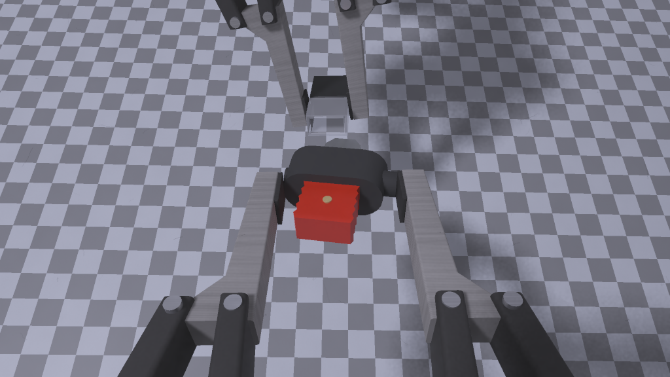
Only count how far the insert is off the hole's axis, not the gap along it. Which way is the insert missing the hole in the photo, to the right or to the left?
It's missing it to the right.
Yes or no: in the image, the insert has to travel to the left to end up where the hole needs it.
Yes
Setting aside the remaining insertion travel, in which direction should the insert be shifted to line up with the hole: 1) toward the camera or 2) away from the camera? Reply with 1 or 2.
2
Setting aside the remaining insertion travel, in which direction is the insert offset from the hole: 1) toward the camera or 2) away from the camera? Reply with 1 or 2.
1
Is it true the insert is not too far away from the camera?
Yes
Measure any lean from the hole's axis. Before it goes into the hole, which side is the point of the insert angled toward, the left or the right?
It's angled toward the right.
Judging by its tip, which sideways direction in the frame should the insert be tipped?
Left
